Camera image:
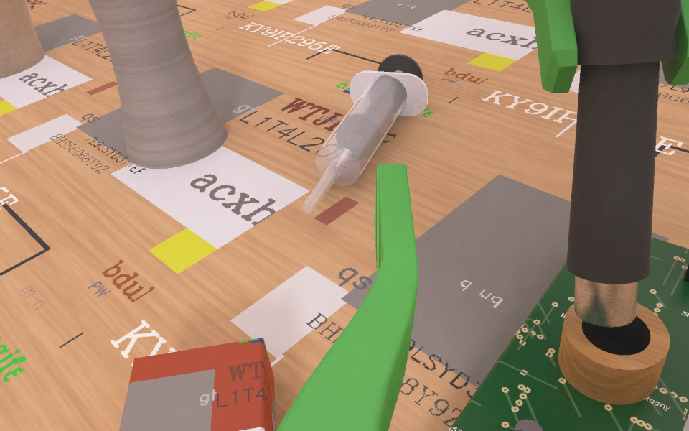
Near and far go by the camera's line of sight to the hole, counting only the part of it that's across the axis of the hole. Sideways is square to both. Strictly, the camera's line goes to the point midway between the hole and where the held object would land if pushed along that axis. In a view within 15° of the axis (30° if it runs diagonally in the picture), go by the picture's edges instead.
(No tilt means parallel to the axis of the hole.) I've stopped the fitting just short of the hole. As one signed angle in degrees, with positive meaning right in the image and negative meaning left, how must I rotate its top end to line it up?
8°
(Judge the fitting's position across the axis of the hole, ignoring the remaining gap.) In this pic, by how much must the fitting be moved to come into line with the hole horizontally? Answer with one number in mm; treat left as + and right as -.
-3 mm
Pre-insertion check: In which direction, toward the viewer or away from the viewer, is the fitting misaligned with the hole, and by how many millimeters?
Toward the viewer, 1 mm
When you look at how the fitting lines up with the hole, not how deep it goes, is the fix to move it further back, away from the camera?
Yes
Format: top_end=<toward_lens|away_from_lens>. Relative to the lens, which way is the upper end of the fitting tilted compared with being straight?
top_end=away_from_lens
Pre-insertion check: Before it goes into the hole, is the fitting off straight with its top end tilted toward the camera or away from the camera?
Its top end is tilted 17° away from the camera.
